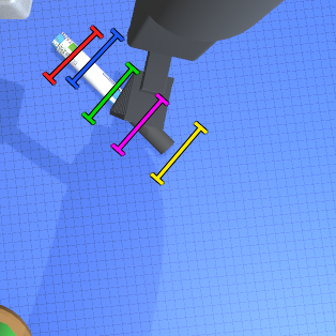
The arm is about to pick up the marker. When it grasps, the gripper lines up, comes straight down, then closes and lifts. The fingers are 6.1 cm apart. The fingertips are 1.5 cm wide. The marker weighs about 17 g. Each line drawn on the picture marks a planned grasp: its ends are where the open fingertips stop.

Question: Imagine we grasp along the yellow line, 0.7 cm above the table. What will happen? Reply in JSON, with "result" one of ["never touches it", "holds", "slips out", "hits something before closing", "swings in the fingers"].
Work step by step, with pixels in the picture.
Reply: Open fingertips: (157, 178) and (200, 127)
Way in: clear.
Between the pads: nothing. They close 0.2 cm to the side of it.
Answer: {"result": "never touches it"}
